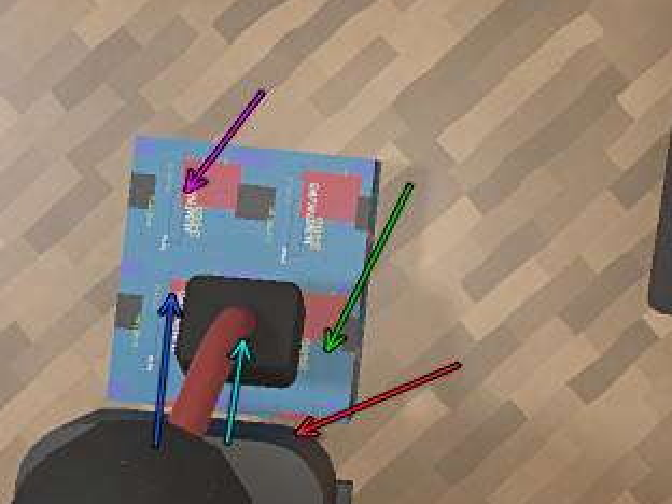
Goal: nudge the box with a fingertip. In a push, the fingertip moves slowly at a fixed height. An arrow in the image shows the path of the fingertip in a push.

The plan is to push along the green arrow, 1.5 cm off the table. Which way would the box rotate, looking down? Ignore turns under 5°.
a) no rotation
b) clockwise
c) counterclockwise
b
